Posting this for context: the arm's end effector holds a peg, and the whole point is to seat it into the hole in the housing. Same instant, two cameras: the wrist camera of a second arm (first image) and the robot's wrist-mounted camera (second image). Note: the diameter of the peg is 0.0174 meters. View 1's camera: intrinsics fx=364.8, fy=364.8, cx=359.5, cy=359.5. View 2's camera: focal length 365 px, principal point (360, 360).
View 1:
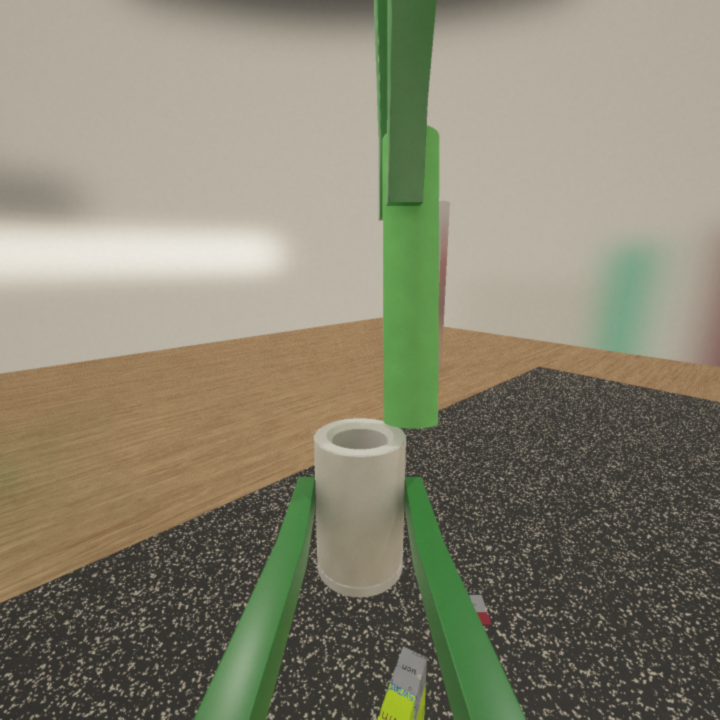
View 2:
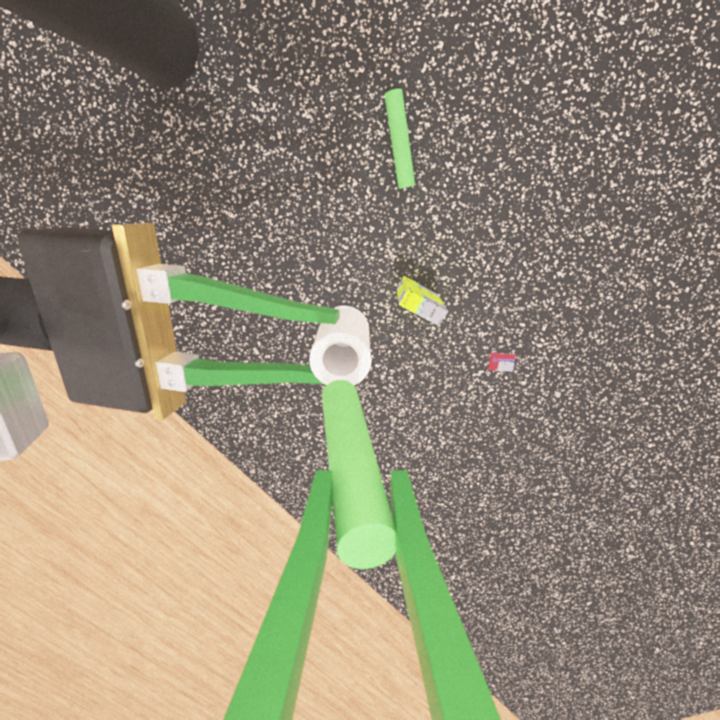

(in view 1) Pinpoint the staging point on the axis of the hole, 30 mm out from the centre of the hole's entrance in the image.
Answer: (359, 342)

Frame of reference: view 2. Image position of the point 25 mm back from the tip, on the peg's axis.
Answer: (344, 422)

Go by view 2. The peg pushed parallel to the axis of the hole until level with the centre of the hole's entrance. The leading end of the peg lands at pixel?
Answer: (340, 390)

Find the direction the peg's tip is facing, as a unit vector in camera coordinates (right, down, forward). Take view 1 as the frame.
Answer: [0.01, 1.00, 0.06]

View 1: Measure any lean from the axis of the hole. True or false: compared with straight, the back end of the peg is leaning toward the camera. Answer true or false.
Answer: false

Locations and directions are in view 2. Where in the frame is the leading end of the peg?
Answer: (339, 394)

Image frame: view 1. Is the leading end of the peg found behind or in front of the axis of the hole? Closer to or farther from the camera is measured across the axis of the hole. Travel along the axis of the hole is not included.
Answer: behind

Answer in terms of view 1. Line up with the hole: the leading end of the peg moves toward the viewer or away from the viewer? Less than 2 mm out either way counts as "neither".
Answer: neither

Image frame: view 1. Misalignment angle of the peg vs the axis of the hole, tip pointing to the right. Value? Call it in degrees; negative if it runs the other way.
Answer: 1

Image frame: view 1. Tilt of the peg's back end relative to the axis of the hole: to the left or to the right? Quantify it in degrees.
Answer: left, 1°

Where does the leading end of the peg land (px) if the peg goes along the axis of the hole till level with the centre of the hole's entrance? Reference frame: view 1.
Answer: (410, 434)

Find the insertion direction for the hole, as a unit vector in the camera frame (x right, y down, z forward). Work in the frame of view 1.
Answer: [0.00, 0.98, 0.20]

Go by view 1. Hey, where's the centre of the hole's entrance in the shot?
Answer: (359, 434)

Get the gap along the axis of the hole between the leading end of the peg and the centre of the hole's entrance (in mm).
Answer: 4.3 mm

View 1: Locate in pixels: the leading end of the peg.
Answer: (410, 421)

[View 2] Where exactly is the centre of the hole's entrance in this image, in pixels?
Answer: (340, 361)

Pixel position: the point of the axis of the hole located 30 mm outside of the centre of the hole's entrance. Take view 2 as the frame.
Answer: (336, 391)

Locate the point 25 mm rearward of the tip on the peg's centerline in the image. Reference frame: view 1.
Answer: (410, 344)
